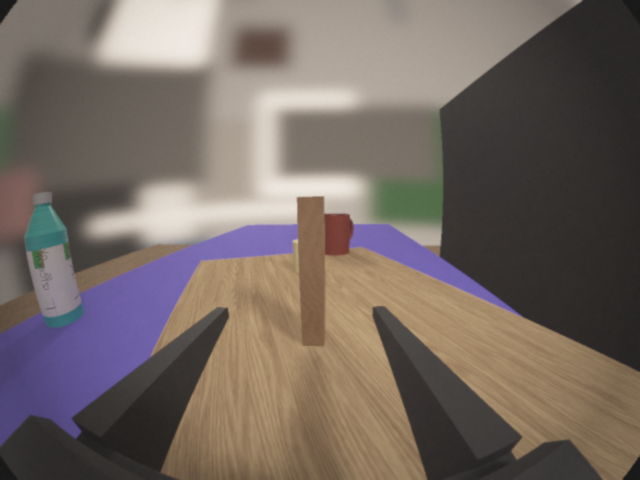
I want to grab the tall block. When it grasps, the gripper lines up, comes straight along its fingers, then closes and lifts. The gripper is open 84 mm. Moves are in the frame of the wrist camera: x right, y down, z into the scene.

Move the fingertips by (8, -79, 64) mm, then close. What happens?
It's held firmly, and lifts cleanly.

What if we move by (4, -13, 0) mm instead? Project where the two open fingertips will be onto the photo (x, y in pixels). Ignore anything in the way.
(233, 290) and (380, 288)

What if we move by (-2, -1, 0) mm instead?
(226, 309) and (369, 309)

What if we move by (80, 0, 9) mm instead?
(362, 310) and (476, 297)

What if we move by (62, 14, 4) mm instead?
(334, 334) and (458, 321)

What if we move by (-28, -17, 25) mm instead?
(204, 276) and (323, 276)

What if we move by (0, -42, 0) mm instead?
(225, 240) and (374, 237)

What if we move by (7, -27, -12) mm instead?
(230, 268) and (392, 265)

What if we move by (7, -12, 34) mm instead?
(254, 282) and (373, 280)
